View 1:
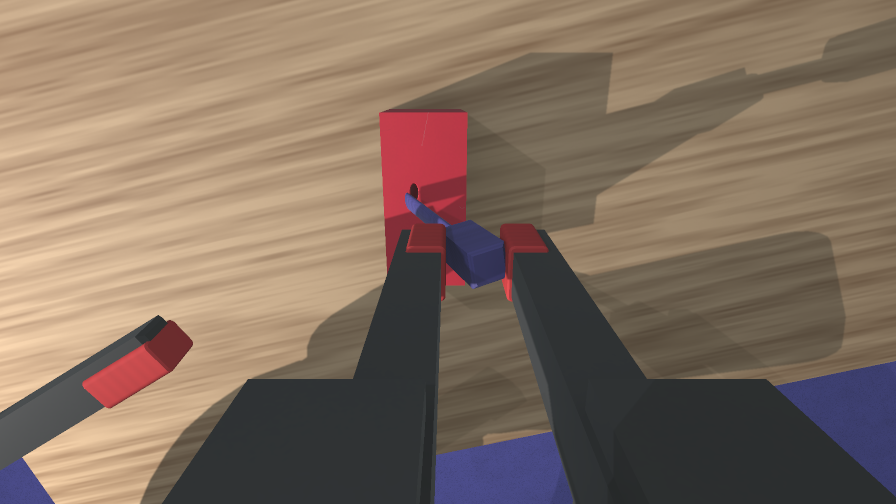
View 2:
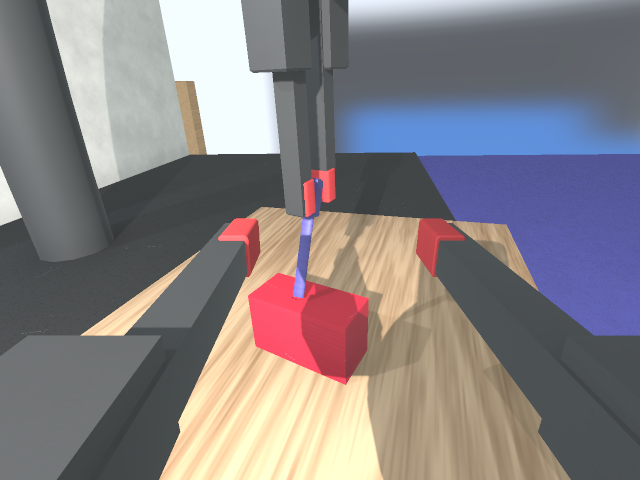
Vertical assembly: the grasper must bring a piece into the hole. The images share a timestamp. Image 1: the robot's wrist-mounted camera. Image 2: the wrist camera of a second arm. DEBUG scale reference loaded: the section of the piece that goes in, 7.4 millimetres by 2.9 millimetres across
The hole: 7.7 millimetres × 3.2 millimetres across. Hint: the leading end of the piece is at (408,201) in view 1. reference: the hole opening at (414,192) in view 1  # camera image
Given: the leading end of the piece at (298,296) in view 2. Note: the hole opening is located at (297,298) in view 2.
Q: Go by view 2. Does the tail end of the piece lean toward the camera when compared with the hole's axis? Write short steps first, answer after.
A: If it were straight, the piece would be seen about 56° from end-on
It's seen about 71° from end-on
Its tail end leans 71 - 56 = 15° away from the camera, so its tip points toward the camera
=> No
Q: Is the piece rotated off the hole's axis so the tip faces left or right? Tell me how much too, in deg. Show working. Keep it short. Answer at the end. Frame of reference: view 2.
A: Tip at (298,296)
50 mm back along its center line: (307,219)
If it were straight, that would be at (292,224)
The difference has a component of 16.0 px right
At about 1.67 px/mm, that's 16.0 / 1.67 = 9.6 mm
Its tail end leans asin(9.6 / 50) = 11° that way, so its tip points left
=> 11 degrees left
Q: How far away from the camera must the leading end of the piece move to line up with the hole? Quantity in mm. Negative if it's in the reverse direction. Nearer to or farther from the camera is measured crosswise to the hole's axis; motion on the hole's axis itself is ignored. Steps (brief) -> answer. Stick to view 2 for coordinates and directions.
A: View 2: tip at (298,296), hole at (297,298)
View 1: tip at (408,201), hole at (414,192)
Let g be the gap along the axis, d the offset away from view 2's camera, and s the offset to the right in view 2
s ≈ 0.8 mm
In view 2 it looks 0.8 mm out along the axis: 0.83 g + 0.56 d = 0.8
In view 1 it looks 3.7 mm out along the axis: 0.21 g - 0.72 d + 0.67 s = 3.7
Solving: g = 3.3 mm, d = -3.4 mm
=> +3.4
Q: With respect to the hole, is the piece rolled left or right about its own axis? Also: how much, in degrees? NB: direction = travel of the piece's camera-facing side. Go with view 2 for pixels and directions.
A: 11 degrees right
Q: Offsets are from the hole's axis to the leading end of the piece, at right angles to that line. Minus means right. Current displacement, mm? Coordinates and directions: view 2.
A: -0.8 mm
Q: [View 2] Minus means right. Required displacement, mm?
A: 0.8 mm
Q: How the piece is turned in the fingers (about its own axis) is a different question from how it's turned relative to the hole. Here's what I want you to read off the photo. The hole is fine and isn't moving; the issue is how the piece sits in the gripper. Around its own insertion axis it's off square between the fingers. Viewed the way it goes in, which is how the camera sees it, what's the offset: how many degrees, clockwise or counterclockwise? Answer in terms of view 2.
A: 11 degrees counterclockwise
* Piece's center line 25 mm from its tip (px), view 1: (427,216)
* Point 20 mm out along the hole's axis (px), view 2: (295,271)
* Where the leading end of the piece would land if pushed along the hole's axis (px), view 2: (298,301)
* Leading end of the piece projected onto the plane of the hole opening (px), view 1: (408,199)
